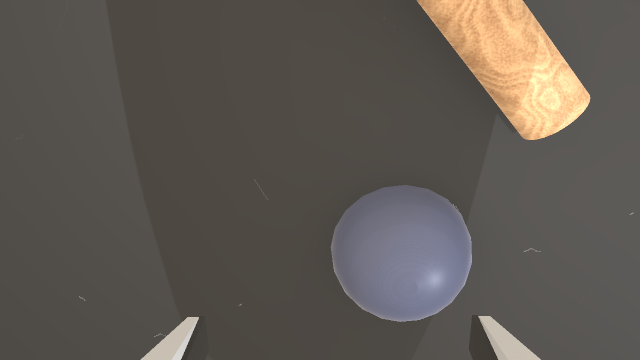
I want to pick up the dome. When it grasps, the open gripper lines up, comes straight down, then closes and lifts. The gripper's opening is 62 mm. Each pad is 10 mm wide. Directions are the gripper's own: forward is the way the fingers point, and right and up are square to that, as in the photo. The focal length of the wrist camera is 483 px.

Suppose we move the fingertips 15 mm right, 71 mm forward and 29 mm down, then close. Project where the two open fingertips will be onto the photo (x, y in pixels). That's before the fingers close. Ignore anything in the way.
(296, 279) and (454, 278)

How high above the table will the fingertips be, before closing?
16 mm

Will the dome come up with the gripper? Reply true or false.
false
